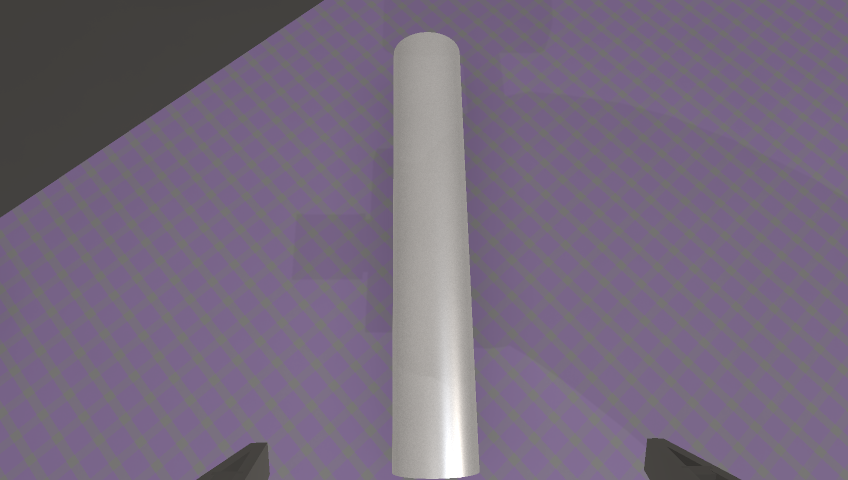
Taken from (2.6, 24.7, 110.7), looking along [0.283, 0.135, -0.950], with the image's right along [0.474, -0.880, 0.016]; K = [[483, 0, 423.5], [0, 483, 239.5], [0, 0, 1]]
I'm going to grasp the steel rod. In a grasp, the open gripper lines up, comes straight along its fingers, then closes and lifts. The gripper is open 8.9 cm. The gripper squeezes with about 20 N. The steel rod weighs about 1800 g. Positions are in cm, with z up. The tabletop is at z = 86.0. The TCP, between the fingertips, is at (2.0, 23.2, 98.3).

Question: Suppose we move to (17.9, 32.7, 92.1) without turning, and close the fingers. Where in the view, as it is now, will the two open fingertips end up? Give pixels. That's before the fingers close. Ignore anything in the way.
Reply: (328, 18) and (514, 18)

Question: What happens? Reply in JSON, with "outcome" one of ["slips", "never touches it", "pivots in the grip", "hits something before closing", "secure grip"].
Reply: {"outcome": "never touches it"}

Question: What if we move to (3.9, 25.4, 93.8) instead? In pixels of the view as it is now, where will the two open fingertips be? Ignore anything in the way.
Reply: (283, 357) and (543, 355)

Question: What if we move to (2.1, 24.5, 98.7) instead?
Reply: (221, 426) and (603, 422)

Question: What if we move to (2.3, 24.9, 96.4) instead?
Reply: (244, 407) and (563, 404)
